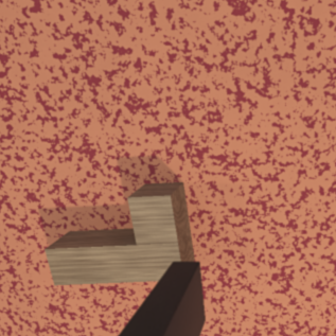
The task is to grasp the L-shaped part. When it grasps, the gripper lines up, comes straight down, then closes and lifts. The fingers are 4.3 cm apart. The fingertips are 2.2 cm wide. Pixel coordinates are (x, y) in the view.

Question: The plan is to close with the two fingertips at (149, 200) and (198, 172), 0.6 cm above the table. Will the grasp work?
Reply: No.
